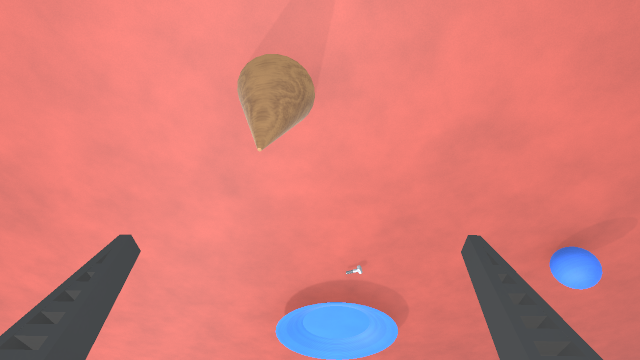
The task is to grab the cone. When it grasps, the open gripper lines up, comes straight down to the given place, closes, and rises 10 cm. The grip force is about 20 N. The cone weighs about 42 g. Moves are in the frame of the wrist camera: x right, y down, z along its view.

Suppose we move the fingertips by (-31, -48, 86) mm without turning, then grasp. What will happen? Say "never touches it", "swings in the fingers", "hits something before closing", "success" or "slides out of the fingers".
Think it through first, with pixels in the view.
Open fingertips: (168, 134) and (346, 133)
Their height above the table: 62 mm
Way in: clear.
The fingers overlap it by 14 mm from their tips.
Width at the pads: 12 mm
Once gripped, the pads press on it about 20° from head-on.
Weight: about 42 g
Center of mass: (272, 105), 1 mm horizontally from the middle of where it's gripped
The pads can hold that.
Answer: success

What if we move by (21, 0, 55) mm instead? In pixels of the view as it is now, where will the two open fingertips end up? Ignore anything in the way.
(240, 221) and (455, 221)

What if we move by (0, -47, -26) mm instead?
(74, 72) and (514, 67)

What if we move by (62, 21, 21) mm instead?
(322, 285) and (598, 287)

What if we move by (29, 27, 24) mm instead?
(242, 298) and (510, 300)

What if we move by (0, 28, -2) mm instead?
(133, 330) and (466, 334)

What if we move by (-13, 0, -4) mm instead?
(86, 244) and (427, 245)

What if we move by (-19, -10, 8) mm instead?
(96, 209) and (399, 209)
